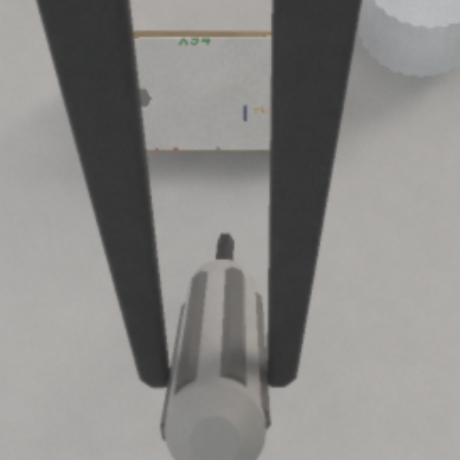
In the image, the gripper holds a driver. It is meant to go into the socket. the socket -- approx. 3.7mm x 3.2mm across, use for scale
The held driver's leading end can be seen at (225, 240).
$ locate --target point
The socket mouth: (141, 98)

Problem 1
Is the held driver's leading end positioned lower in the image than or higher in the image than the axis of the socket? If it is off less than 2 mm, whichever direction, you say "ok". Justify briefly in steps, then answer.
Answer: Tip at (225, 240), socket at (141, 98)
Gap along the axis ≈ 15.8 mm
Pushed straight in, it lands at (226, 225)
Its miss has a component of 126.6 px toward the bottom of the picture
Scale that way ≈ 5.48 px/mm
Offset = 126.6 / 5.48 = 23.1 mm
So: lower
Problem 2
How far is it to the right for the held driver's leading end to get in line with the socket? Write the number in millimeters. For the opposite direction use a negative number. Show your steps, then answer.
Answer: Tip at (225, 240), socket at (141, 98)
Gap along the axis ≈ 15.8 mm
Pushed straight in, it lands at (226, 225)
Its miss has a component of 81.5 px to the right
Scale that way ≈ 5.23 px/mm
Offset = 81.5 / 5.23 = 15.6 mm
So: -15.6
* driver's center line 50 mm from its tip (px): (222, 304)
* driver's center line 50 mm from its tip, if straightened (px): (221, 305)
